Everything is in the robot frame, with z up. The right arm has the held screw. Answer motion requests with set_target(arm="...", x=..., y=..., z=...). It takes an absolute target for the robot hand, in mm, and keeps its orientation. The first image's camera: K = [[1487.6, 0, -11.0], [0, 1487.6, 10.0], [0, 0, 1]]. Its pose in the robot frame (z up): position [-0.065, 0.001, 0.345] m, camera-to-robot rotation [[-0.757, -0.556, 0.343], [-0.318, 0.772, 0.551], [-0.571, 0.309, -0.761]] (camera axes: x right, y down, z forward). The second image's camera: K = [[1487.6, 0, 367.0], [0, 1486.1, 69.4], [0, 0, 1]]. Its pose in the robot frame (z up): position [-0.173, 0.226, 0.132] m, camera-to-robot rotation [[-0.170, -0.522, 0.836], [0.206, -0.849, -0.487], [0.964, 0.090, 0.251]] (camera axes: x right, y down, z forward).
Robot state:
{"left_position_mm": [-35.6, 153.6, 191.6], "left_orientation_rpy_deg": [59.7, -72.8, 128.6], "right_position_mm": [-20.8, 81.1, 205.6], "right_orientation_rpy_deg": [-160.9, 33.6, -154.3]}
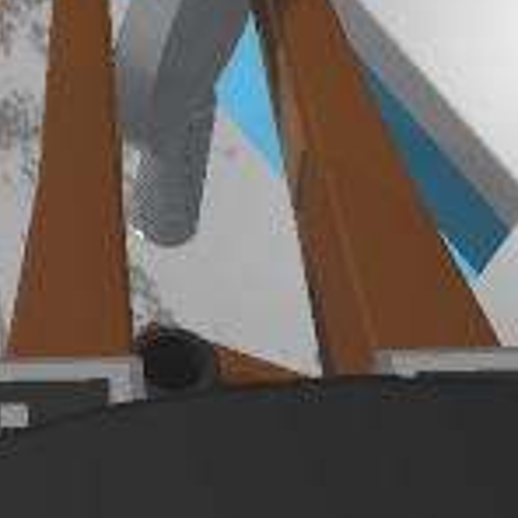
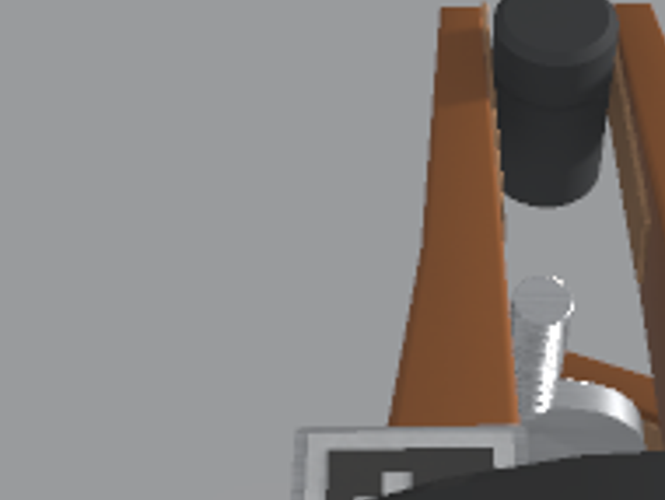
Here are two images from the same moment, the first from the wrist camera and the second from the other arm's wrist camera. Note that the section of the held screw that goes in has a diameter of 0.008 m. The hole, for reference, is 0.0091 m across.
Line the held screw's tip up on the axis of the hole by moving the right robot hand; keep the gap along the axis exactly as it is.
set_target(arm="right", x=-21.7, y=80.3, z=203.8)
